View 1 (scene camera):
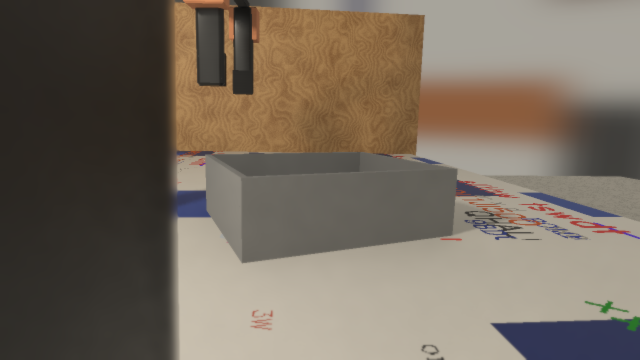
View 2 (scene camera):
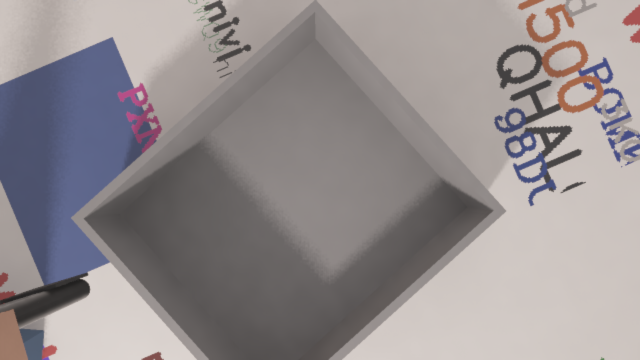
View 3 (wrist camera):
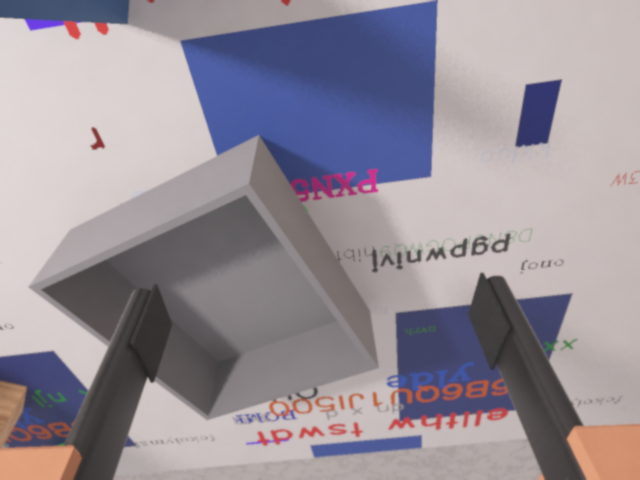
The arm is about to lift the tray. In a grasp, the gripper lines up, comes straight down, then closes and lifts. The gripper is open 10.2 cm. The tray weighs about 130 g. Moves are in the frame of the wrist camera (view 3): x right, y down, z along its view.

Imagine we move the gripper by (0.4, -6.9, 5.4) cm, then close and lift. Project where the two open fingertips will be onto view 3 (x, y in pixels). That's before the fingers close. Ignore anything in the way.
(218, 137) and (439, 129)

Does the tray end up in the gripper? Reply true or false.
false
